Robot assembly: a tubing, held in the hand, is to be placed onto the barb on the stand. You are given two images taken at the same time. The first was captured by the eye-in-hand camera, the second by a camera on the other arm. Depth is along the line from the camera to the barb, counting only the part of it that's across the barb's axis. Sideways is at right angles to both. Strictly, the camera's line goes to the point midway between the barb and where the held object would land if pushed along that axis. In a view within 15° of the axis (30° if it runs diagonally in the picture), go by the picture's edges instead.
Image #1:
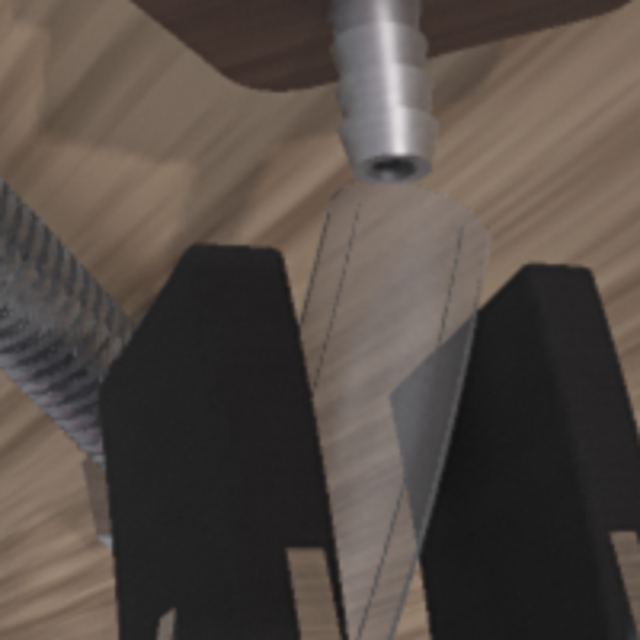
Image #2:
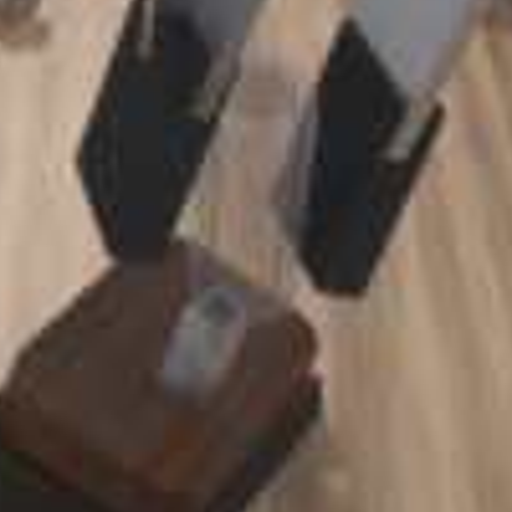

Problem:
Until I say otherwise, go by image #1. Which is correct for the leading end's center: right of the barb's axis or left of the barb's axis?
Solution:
right

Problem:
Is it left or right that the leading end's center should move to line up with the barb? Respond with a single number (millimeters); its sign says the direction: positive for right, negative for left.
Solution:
-1

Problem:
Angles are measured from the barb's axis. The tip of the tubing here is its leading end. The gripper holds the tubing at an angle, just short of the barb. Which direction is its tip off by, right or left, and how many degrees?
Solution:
Right, 15 degrees

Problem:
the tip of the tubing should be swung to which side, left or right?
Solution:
left

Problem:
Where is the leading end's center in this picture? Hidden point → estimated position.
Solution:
(409, 223)

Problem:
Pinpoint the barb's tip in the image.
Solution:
(392, 170)

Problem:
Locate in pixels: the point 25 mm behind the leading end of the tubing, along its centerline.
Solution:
(341, 498)

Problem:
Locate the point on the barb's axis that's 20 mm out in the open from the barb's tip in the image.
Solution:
(405, 395)

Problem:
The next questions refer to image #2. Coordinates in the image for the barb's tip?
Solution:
(222, 307)

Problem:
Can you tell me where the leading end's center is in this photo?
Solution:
(242, 286)

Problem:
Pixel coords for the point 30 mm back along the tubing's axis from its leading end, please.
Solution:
(255, 137)

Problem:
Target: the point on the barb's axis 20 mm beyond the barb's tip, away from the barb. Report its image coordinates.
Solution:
(269, 208)

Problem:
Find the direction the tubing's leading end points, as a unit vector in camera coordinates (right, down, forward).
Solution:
[-0.12, 0.67, 0.73]

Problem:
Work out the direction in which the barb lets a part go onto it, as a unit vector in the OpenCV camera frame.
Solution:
[-0.38, 0.70, 0.60]

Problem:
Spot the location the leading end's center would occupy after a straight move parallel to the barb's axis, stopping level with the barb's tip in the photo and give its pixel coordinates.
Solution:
(231, 308)

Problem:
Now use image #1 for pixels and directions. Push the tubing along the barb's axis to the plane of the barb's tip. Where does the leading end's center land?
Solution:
(405, 173)

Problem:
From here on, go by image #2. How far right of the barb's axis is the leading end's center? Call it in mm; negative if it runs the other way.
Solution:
1

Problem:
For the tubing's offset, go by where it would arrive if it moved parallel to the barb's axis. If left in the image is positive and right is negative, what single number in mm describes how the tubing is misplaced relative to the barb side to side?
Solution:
-1 mm
